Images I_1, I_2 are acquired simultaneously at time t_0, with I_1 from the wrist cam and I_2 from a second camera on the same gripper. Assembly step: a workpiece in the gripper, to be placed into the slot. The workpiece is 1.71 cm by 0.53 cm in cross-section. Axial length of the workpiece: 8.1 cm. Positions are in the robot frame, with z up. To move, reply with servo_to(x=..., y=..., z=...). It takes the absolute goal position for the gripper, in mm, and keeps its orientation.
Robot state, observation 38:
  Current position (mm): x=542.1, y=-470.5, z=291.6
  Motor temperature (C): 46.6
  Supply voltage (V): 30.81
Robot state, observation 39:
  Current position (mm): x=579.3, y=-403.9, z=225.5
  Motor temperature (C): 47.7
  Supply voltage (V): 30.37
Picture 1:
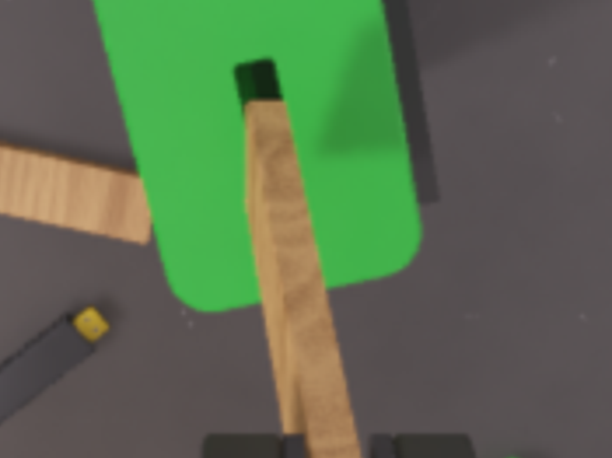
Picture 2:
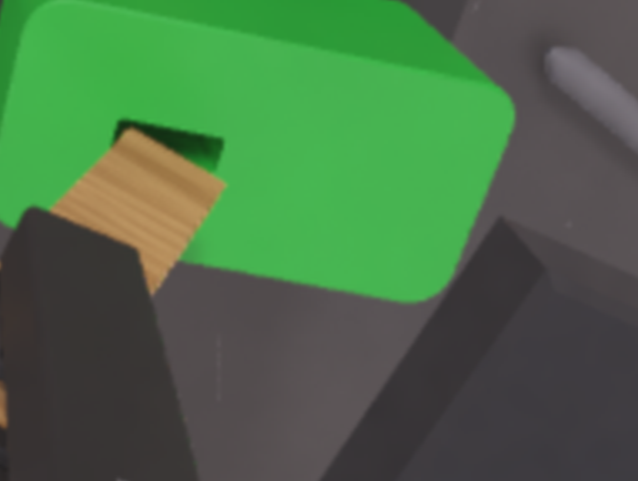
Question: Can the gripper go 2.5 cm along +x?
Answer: servo_to(x=604.3, y=-403.9, z=225.5)
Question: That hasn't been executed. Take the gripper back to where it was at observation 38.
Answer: servo_to(x=542.1, y=-470.5, z=291.6)
